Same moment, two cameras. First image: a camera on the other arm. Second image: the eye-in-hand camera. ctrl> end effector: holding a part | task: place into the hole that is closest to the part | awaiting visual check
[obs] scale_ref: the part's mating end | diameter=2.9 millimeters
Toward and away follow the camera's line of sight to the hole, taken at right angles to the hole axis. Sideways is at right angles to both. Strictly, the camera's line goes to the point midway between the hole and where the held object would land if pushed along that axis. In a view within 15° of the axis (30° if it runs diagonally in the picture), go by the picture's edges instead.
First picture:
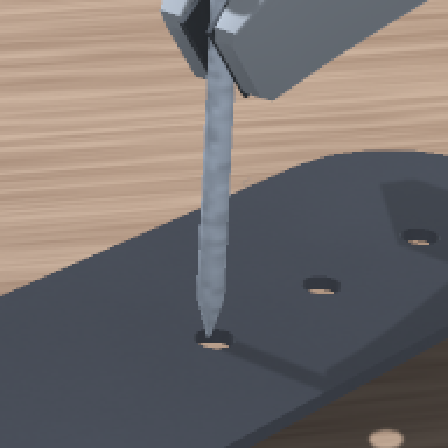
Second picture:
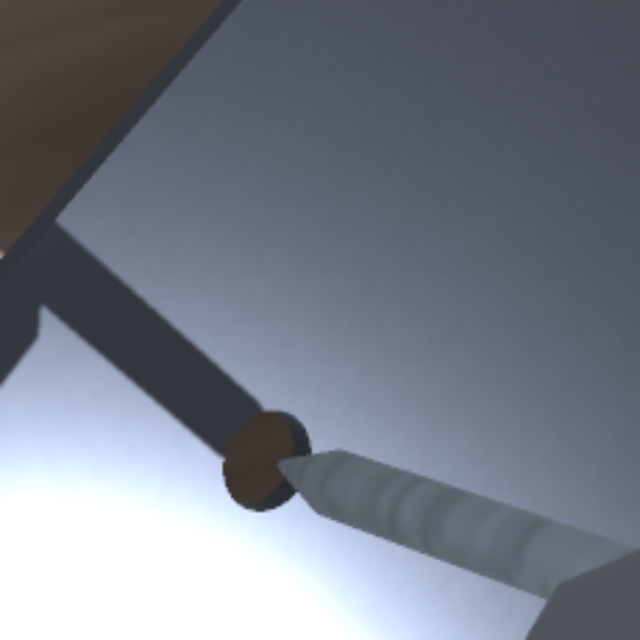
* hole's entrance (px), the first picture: (214, 338)
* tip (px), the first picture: (208, 336)
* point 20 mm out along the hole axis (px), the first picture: (223, 161)
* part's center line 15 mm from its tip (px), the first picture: (214, 203)
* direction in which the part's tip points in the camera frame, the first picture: [-0.03, 0.98, 0.22]
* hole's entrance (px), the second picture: (267, 460)
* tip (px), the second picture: (281, 464)
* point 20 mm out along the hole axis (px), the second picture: (537, 556)
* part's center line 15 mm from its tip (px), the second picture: (477, 533)
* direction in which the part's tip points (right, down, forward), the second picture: [-0.67, -0.01, 0.74]
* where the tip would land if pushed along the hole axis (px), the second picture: (280, 464)
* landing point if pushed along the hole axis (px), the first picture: (208, 337)

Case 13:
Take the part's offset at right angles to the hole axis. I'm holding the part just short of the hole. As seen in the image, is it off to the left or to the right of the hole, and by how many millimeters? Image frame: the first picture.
To the left, 1 mm

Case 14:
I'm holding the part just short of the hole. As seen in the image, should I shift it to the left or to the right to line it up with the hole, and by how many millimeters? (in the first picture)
To the right, 1 mm
